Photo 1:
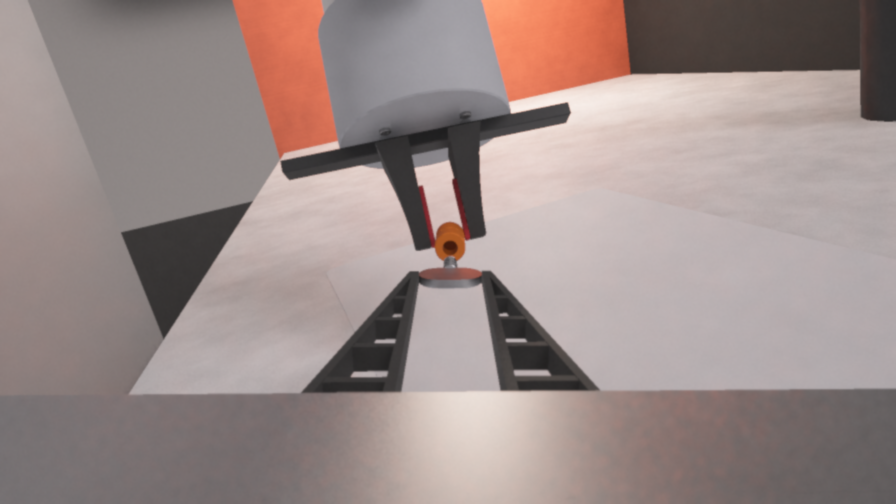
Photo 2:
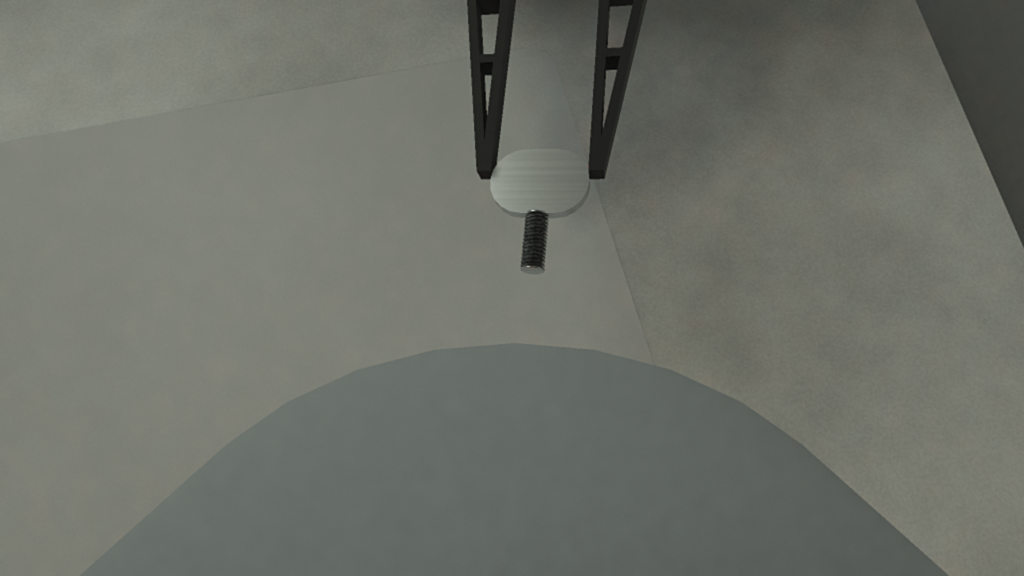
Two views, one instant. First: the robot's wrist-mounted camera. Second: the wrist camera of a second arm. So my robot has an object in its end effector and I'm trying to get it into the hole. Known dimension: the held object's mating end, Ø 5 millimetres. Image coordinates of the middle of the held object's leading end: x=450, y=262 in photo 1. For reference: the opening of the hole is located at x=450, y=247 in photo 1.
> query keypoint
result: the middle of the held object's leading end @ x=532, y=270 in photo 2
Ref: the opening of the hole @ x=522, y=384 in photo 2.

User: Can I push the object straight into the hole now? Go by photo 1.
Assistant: Yes. It's lined up and straight, so guide it straight in.
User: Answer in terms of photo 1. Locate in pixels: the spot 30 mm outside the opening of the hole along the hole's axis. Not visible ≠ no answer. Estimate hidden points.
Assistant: x=450, y=268
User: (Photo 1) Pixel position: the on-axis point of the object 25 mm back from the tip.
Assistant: x=450, y=283
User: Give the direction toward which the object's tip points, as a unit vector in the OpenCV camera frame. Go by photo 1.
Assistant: [-0.01, -0.23, 0.97]
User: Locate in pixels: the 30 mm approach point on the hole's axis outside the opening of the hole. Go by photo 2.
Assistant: x=535, y=234
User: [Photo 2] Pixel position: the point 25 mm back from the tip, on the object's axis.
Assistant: x=542, y=157
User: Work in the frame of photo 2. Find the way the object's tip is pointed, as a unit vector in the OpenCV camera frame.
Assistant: [-0.09, 0.96, -0.26]
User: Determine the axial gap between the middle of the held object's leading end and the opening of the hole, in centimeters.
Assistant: 2.23 cm
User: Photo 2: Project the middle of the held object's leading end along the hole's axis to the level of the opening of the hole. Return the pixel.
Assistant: x=522, y=384
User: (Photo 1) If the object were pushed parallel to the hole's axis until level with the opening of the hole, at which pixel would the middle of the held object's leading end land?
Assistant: x=450, y=247
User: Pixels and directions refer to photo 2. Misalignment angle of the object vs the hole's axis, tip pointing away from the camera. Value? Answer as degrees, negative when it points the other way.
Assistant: 0
